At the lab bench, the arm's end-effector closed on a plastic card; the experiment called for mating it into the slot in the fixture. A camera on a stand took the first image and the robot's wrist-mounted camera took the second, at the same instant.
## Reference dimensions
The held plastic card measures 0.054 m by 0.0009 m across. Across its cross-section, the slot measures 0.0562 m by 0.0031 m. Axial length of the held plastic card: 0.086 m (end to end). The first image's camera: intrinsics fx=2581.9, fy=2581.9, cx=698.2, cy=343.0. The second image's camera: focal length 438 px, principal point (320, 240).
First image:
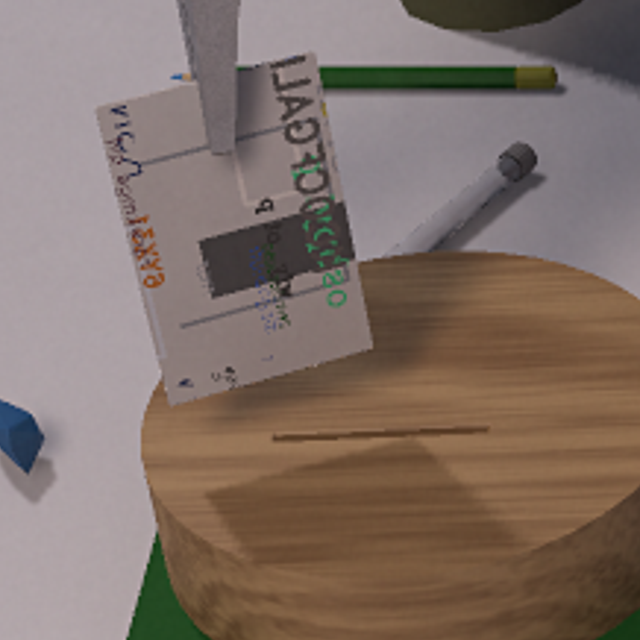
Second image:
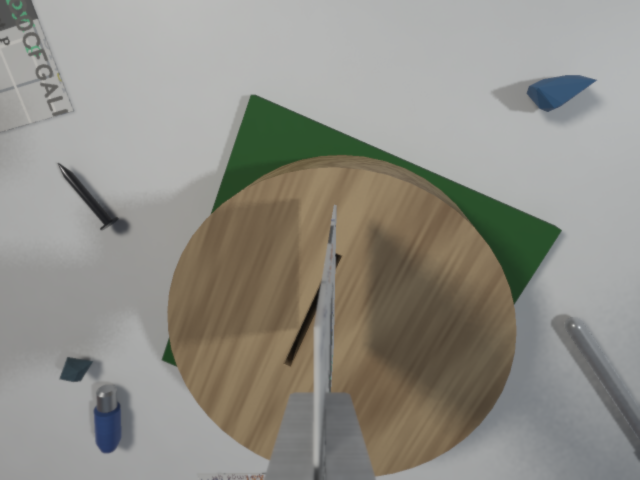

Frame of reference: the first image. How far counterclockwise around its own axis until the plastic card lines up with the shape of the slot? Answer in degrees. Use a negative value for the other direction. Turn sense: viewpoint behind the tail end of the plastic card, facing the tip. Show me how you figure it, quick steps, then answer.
Across its tip, its midline runs from (175, 404) to (368, 349)
Matched to the slot, that would run from (174, 384) to (370, 369)
So it's rolled about 22° counterclockwise
Answer: -22
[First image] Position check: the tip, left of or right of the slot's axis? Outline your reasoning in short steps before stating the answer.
Tip at (272, 376), slot at (381, 432)
Gap along the axis ≈ 18.8 mm
Pushed straight in, it lands at (283, 435)
Its miss has a component of 96.6 px left
Scale that way ≈ 3.87 px/mm
Offset = 96.6 / 3.87 = 25.0 mm
Answer: left
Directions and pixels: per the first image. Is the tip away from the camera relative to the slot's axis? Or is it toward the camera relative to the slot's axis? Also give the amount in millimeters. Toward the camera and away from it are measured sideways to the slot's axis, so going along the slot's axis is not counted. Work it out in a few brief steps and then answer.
The first image: tip at (272, 376), slot at (381, 432)
The second image: tip at (333, 279), slot at (311, 313)
Let g be the gap along the axis, d the offset away from the first image's camera, and s the offset to the right in the first image
s ≈ -24.9 mm
In the first image it looks 18.7 mm out along the axis: 0.81 g + 0.59 d + 0.01 s = 18.7
In the second image it looks 4.4 mm across the axis (right is positive): 1.0 d + 0.09 s = 4.4
Solving: g = 18.6 mm, d = 6.6 mm
Answer: away, 6.6 mm
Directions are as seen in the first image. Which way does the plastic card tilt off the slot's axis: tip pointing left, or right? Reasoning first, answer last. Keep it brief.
Tip at (272, 376)
50 mm back along its center line: (234, 208)
If it were straight, that would be at (241, 212)
The difference has a component of 6.2 px left
At about 4.12 px/mm, that's 6.2 / 4.12 = 1.5 mm
Its tail end leans asin(1.5 / 50) = 2° that way, so its tip points right
Answer: right
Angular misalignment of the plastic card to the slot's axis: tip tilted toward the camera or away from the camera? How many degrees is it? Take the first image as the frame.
toward, 3°
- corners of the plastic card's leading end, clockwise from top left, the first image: (174, 404), (367, 348), (368, 350), (175, 405)
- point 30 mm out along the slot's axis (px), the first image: (366, 338)
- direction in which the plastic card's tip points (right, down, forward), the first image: [0.10, 0.84, 0.54]
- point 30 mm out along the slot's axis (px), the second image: (299, 353)
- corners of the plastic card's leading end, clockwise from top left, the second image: (333, 208), (336, 208), (333, 344), (331, 344)
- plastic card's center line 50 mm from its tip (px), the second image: (326, 356)
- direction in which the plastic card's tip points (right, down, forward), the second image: [0.06, -0.29, 0.96]
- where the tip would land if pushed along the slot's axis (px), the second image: (337, 261)
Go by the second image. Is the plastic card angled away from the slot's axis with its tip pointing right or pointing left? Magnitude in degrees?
left, 3°
